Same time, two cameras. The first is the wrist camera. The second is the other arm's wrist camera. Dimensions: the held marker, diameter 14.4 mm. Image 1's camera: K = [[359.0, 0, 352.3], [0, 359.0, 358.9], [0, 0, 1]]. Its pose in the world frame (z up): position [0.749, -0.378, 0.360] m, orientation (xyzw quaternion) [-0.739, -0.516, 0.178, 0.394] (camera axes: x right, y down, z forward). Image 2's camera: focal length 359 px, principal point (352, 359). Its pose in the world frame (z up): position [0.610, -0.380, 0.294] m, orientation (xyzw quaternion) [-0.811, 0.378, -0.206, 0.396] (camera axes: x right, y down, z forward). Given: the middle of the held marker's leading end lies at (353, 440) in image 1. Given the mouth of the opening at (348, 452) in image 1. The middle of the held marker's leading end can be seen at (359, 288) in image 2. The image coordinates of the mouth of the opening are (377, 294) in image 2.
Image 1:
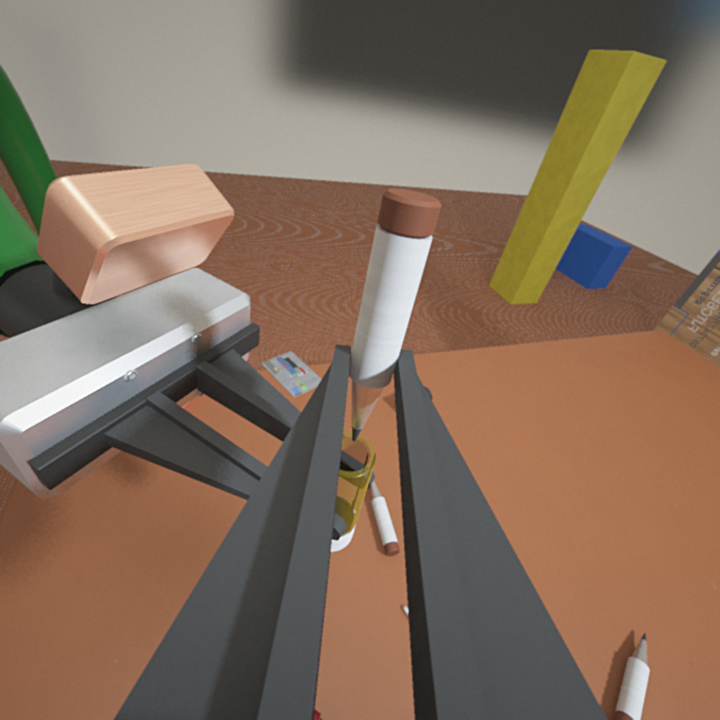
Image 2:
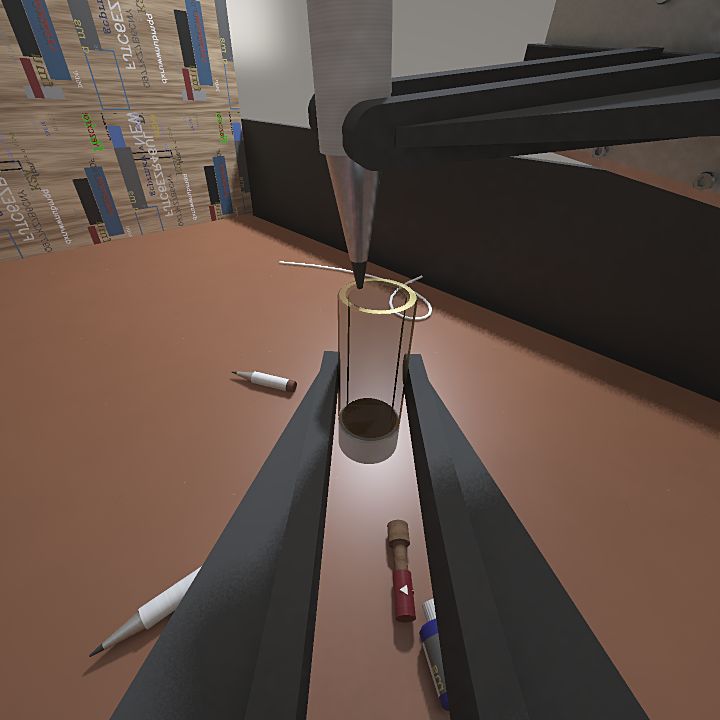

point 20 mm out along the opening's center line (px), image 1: (356, 415)
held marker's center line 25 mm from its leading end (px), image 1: (366, 388)
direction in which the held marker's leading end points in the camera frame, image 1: [-0.16, 0.81, 0.56]
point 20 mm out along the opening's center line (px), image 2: (383, 214)
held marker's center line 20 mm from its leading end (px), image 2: (357, 206)
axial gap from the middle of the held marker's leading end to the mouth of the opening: 1.9 mm
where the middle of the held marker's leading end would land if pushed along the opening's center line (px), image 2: (359, 294)
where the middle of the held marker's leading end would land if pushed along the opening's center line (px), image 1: (353, 443)
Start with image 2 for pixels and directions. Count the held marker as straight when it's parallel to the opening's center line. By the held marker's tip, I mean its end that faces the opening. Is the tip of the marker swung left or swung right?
It's swung right.
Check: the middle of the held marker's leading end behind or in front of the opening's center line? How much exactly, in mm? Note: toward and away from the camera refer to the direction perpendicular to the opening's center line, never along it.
0.5 mm in front
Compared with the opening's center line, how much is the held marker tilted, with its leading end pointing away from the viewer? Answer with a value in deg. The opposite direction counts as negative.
1
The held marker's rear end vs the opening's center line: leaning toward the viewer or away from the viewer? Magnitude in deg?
1° toward
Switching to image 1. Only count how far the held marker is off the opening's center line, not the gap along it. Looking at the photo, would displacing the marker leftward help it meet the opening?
Yes
